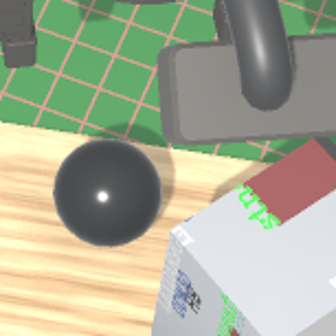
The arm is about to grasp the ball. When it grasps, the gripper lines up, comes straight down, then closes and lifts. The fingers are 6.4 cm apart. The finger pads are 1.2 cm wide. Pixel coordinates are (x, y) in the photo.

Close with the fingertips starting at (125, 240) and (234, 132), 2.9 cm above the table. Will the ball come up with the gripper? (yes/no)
no
